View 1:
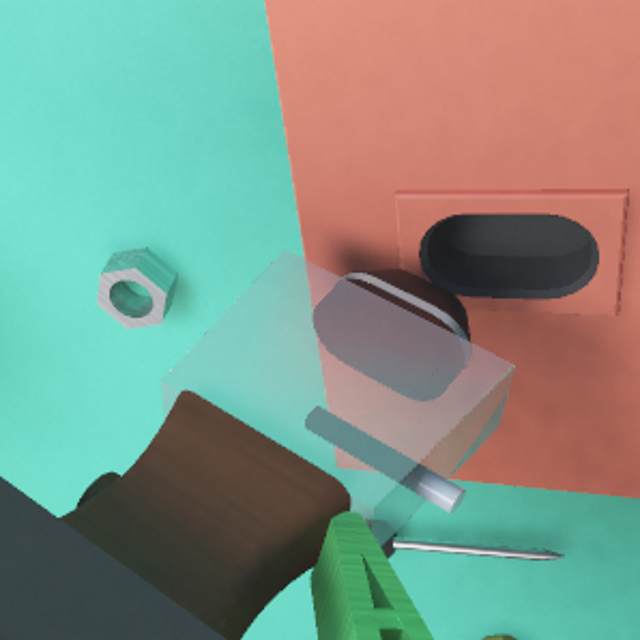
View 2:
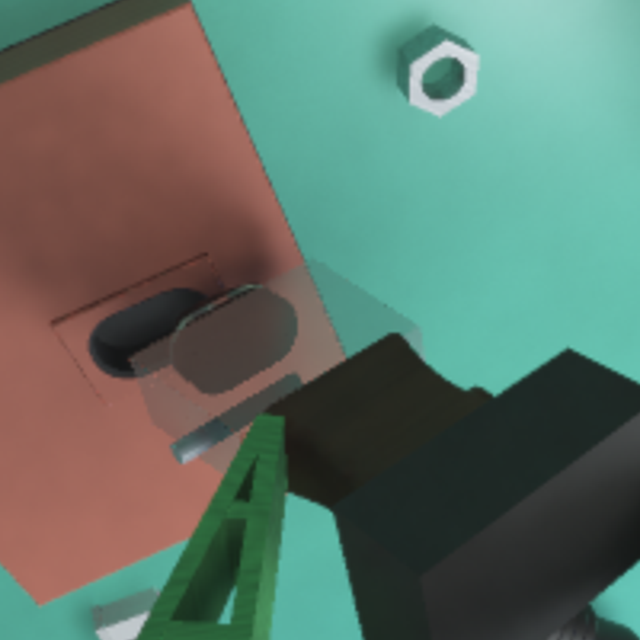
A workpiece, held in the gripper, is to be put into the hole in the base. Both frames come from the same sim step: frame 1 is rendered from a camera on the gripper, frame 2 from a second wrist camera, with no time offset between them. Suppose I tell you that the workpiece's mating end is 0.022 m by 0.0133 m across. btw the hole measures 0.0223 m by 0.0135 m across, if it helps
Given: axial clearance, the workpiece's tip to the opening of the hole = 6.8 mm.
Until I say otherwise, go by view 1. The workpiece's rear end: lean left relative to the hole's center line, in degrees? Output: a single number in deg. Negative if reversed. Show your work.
Tip at (423, 301)
50 mm back along its center line: (205, 527)
If it were straight, that would be at (347, 571)
The difference has a component of 152.4 px left
At about 8.0 px/mm, that's 152.4 / 8.0 = 19.0 mm
Its rear end leans asin(19.0 / 50) = 22° that way, so its tip points right
=> 22
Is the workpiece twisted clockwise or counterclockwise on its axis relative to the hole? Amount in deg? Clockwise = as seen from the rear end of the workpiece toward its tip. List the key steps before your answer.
Across its tip, its midline runs from (381, 280) to (466, 322)
Matched to the hole, that would run from (381, 287) to (467, 316)
So it's rolled about 11° clockwise
=> 11 degrees clockwise
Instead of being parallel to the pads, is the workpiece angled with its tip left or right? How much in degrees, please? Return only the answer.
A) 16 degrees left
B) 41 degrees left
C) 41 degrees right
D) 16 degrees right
C
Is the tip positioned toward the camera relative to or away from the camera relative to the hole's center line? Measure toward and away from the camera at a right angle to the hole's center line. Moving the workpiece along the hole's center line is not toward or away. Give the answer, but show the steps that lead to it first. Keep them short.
View 1: tip at (423, 301), hole at (506, 257)
View 2: tip at (208, 320), hole at (154, 334)
Let g be the gap along the axis, d the offset away from view 1's camera, and s the offset to the right in view 1
s ≈ -9.7 mm
In view 1 it looks 7.9 mm out along the axis: 0.64 g + 0.77 d + 0.03 s = 7.9
In view 2 it looks -0.1 mm out along the axis: 0.6 g - 0.8 d + 0.01 s = -0.1
Solving: g = 6.7 mm, d = 5.0 mm
=> away
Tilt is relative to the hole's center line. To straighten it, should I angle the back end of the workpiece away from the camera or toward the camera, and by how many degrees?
Toward the camera, 5 degrees
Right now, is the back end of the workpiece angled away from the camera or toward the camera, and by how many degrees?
Away from the camera, 5 degrees
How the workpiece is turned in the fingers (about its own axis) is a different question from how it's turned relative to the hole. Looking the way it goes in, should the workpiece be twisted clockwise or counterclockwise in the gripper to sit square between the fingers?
It should be twisted clockwise in the gripper.
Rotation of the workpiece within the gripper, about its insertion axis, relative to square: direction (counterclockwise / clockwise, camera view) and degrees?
counterclockwise, 13°
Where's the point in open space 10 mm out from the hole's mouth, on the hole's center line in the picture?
(495, 303)
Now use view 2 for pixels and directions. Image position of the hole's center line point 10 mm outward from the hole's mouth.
(163, 367)
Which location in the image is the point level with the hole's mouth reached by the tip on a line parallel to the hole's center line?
(201, 299)
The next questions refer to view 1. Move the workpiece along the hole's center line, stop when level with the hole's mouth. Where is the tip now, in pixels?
(431, 271)
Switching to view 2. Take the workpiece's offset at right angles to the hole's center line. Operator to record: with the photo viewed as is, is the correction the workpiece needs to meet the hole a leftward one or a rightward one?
Leftward
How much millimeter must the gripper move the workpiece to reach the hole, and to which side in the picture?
9.8 mm to the left
